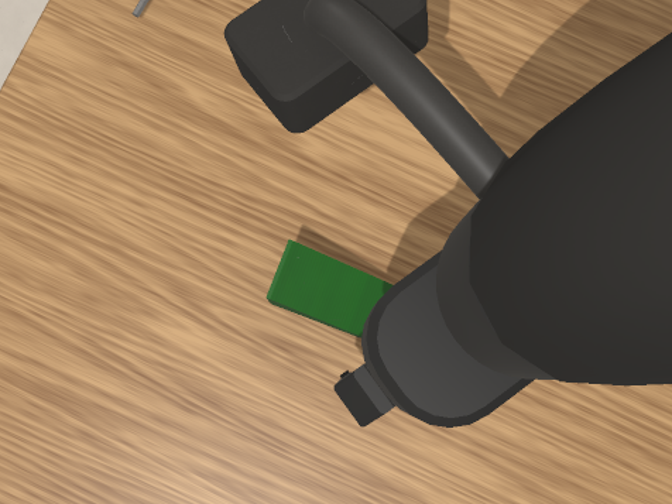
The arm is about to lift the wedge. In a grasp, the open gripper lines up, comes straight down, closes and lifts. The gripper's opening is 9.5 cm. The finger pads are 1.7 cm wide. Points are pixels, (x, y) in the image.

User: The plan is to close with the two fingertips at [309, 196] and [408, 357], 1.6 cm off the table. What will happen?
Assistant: It slips out of the fingers as they lift.
